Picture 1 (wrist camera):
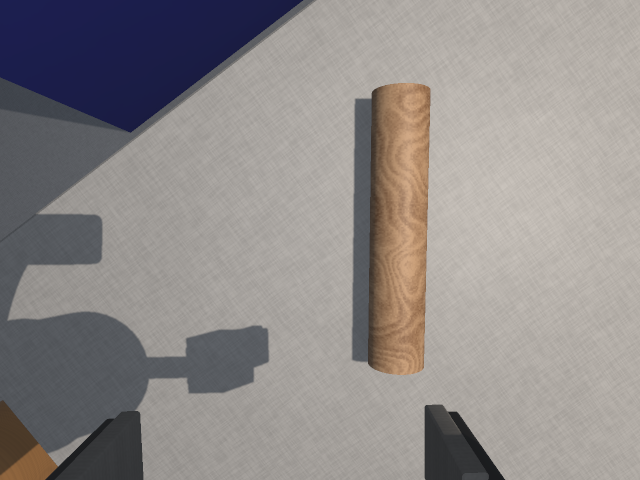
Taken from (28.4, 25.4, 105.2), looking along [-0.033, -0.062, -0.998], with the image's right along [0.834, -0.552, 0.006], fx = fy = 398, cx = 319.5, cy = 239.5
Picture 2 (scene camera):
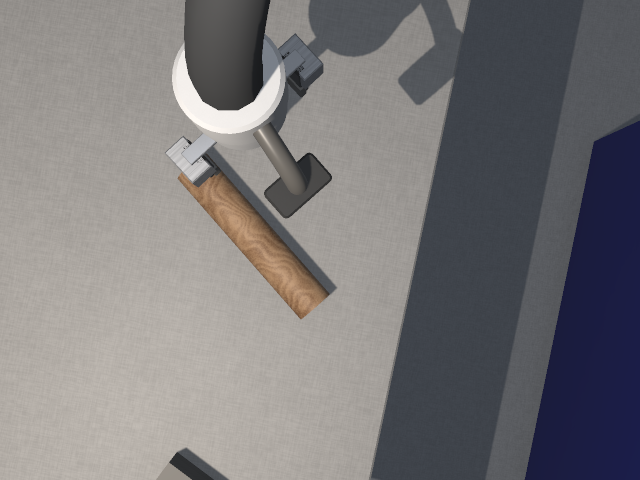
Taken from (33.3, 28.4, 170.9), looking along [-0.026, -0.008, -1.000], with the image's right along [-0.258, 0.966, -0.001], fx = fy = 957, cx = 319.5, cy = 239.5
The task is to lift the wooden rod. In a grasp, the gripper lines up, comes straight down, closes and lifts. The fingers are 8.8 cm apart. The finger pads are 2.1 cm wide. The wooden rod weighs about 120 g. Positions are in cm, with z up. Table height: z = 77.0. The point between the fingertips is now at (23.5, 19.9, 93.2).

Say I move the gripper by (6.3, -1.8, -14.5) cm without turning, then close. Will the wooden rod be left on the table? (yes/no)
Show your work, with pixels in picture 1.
Open fingertips: (329, 292) and (459, 290)
Their height above the table: 1.7 cm
Way in: clear.
The fingers overlap it by 2.0 cm from their tips.
Width at the pads: 3.7 cm
Once gripped, the pads press on it head-on.
Weight: about 120 g
Center of mass: (398, 231), 4.1 cm horizontally from the middle of where it's gripped
The pads can hold that.
Answer: no
